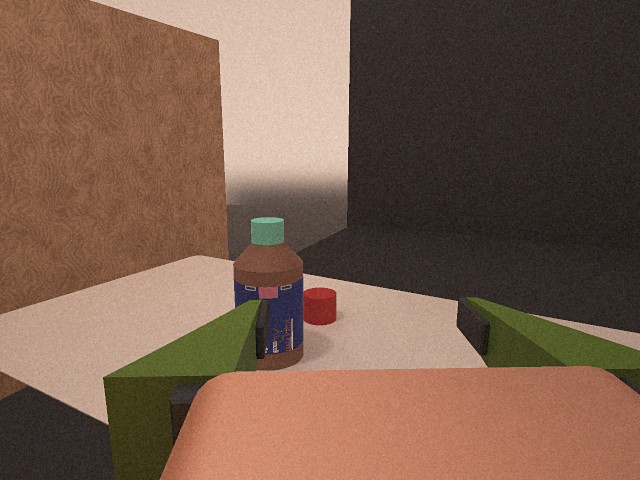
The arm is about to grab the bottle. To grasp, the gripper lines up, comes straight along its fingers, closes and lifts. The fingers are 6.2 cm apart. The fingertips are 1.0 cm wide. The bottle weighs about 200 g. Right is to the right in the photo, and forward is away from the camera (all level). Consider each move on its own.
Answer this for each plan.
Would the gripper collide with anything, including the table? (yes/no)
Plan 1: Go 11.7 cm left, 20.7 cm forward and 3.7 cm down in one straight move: no
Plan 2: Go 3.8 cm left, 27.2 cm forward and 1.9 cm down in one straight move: yes
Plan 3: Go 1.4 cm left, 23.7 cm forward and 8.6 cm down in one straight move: yes
